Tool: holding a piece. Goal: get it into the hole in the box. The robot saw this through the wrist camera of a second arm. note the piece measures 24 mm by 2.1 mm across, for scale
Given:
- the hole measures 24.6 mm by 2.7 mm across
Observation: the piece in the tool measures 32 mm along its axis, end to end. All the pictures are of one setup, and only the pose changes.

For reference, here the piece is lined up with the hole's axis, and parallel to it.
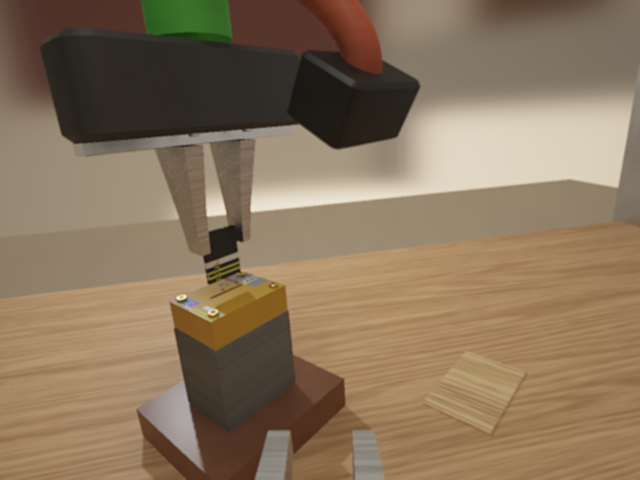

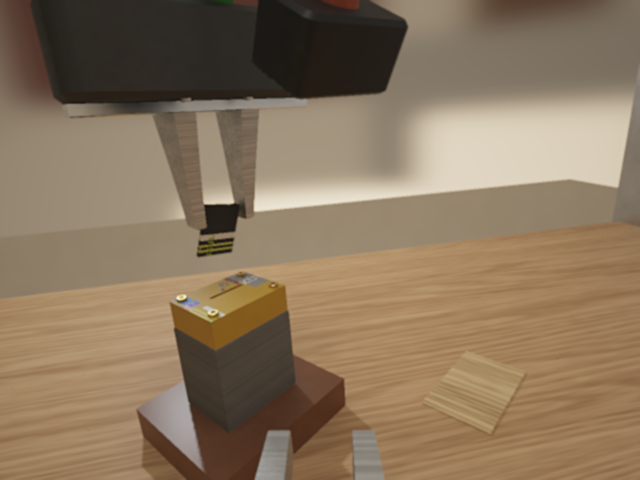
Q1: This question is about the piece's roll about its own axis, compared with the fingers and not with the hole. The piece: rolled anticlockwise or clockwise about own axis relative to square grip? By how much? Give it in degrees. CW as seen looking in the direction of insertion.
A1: 7 degrees anticlockwise

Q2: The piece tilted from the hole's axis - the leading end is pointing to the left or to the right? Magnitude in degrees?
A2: 16 degrees left

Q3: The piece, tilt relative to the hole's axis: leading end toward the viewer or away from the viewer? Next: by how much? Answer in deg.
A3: 6 degrees away

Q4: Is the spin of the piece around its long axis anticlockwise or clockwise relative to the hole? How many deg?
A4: 0 degrees

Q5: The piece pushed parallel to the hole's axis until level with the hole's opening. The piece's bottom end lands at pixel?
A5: [220, 294]

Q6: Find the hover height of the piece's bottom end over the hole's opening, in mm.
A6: 26.7

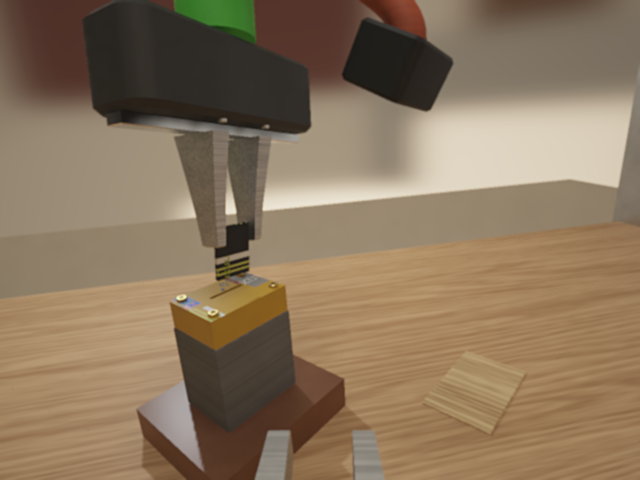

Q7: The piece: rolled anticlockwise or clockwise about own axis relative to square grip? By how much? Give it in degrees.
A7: 8 degrees clockwise

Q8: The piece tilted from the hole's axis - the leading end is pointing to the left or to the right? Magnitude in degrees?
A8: 5 degrees left

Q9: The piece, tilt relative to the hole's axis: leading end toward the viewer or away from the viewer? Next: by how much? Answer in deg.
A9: 1 degree toward

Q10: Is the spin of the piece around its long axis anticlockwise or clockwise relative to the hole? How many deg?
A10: 1 degree anticlockwise

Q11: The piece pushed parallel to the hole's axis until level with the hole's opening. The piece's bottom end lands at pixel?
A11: [235, 294]

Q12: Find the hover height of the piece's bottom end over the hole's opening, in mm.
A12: 12.6

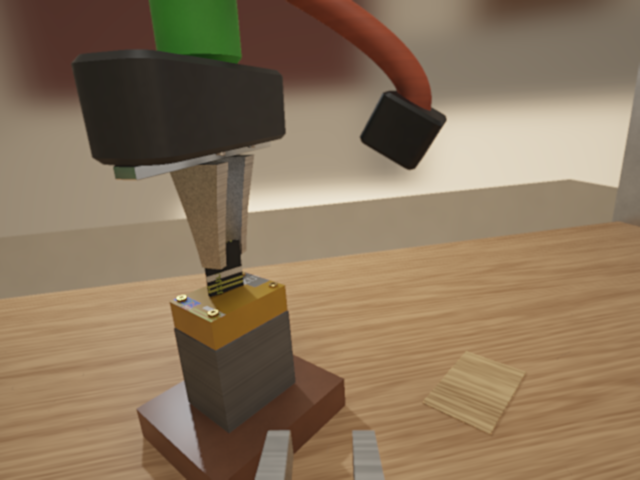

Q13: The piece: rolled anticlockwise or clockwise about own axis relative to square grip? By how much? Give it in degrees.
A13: 31 degrees clockwise

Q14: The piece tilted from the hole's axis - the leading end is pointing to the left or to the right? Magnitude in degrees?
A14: 1 degree left

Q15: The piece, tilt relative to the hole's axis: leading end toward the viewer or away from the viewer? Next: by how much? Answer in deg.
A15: 2 degrees away

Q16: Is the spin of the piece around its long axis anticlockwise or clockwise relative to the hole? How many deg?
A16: 9 degrees clockwise

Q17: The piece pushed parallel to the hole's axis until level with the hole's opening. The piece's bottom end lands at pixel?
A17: [226, 291]

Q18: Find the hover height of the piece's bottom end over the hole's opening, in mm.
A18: 0.2

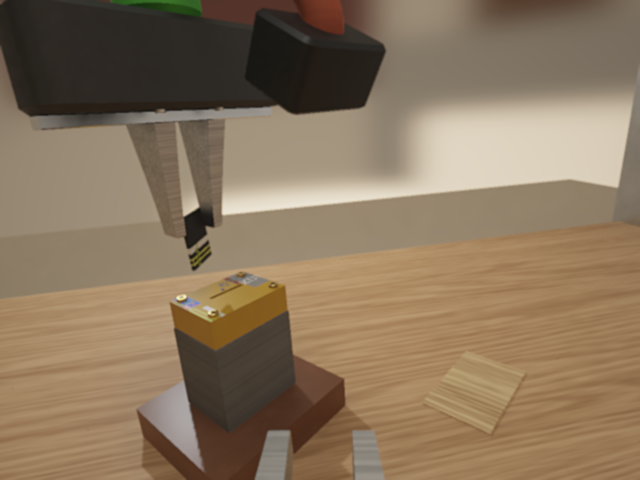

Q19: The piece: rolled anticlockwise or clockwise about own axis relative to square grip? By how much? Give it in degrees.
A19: 32 degrees anticlockwise

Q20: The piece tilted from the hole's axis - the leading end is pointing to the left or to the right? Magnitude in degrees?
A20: 3 degrees right

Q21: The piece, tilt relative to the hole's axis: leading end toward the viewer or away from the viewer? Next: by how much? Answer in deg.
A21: 2 degrees away

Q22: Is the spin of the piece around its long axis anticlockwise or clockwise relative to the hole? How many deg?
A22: 32 degrees anticlockwise

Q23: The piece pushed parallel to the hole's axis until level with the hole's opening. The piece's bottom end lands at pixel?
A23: [207, 293]

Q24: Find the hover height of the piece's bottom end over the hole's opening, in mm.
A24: 21.4

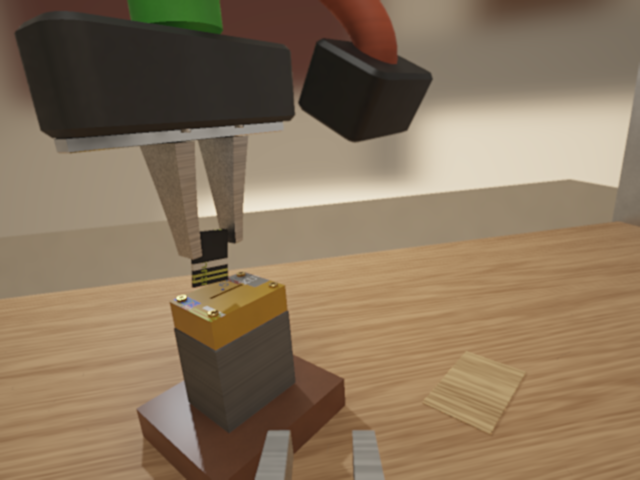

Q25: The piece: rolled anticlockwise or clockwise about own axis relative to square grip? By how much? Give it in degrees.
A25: 4 degrees clockwise

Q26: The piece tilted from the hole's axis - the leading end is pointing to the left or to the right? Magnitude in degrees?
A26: 8 degrees left

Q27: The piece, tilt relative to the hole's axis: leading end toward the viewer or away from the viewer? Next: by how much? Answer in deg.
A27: 5 degrees toward

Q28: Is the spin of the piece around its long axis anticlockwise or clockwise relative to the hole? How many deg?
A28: 1 degree anticlockwise

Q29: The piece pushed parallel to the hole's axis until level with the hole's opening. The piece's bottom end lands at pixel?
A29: [213, 302]

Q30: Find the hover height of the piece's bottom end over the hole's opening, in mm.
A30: 12.0
